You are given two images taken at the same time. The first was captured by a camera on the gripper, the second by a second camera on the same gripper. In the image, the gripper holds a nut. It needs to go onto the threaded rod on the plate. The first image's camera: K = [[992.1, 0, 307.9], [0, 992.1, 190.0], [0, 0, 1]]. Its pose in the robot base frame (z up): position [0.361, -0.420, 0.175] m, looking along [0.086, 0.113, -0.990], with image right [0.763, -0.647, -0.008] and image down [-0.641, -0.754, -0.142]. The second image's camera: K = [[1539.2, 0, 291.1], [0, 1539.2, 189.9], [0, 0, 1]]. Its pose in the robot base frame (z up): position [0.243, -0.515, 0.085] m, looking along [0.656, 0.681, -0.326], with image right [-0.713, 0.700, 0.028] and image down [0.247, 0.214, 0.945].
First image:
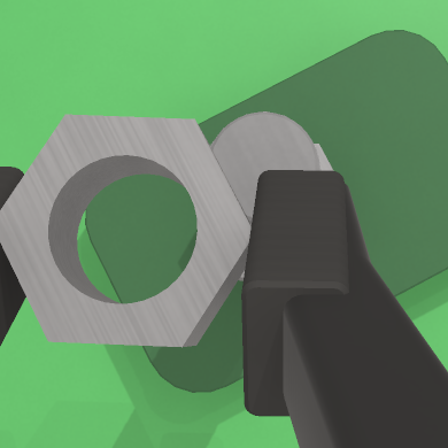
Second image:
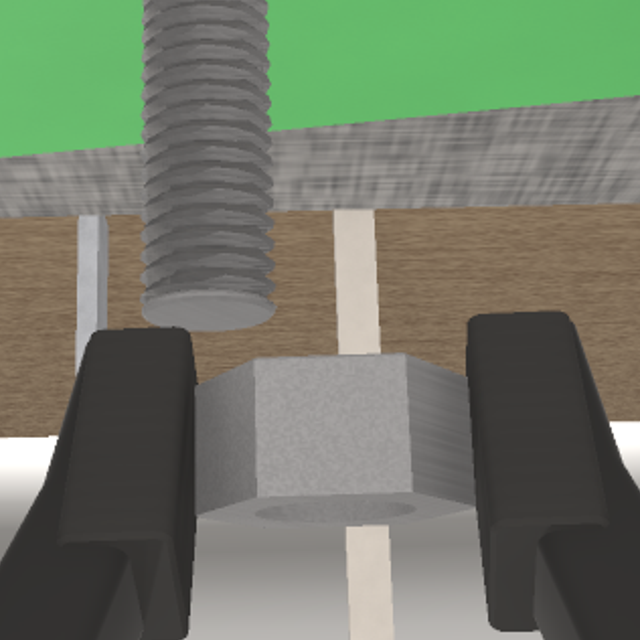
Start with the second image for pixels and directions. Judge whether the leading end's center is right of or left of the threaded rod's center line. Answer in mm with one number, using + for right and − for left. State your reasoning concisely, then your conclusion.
Leading end at [330, 381], threaded rod at [208, 316]
Gap along the axis ≈ 10.6 mm
Pushed straight on, it lands at [327, 285]
Its miss has a component of 119.5 px right
Scale that way ≈ 8.95 px/mm
Offset = 119.5 / 8.95 = 13.4 mm
So: 13.4
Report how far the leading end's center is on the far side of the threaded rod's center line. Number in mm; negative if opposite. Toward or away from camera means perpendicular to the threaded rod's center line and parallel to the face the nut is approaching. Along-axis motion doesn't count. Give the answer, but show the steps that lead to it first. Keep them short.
Leading end at [330, 381], threaded rod at [208, 316]
Gap along the axis ≈ 10.6 mm
Pushed straight on, it lands at [327, 285]
Its miss has a component of 28.5 px closer to the camera
Scale that way ≈ 2.31 px/mm
Offset = 28.5 / 2.31 = 12.3 mm
So: -12.3
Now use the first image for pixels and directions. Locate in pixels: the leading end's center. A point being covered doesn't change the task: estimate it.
[143, 239]
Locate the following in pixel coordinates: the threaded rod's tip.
[262, 165]
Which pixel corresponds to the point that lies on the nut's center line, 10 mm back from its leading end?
[128, 231]
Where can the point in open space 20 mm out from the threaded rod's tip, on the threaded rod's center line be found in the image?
[253, 137]
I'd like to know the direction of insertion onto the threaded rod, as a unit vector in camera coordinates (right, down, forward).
[0.01, 0.14, 0.99]
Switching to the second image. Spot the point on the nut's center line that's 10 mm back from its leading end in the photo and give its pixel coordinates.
[334, 476]
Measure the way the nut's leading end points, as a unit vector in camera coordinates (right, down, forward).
[-0.03, -0.94, 0.33]
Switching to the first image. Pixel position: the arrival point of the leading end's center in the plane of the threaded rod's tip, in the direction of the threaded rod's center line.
[157, 247]
